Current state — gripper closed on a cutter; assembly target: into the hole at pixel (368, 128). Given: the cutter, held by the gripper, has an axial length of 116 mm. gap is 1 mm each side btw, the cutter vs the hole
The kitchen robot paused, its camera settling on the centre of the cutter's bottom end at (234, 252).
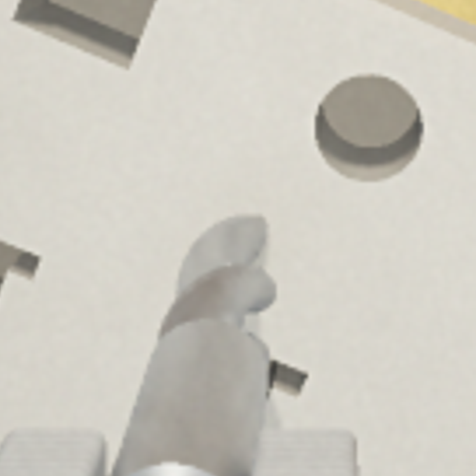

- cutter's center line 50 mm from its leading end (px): (215, 342)
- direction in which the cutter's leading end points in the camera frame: [-0.03, -0.26, 0.97]

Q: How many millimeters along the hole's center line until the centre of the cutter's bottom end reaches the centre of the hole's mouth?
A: Can't tell exactly from nearly end-on: about 0 to 18 mm. A look from the side would help.
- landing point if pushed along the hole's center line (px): (235, 249)
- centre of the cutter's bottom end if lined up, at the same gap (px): (368, 130)
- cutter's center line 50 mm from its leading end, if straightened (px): (201, 347)

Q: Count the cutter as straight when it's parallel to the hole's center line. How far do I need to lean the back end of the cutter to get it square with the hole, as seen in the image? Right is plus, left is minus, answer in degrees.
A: -2°

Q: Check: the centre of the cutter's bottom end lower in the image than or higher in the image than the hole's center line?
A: lower

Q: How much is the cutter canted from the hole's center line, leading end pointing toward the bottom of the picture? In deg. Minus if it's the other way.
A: 1
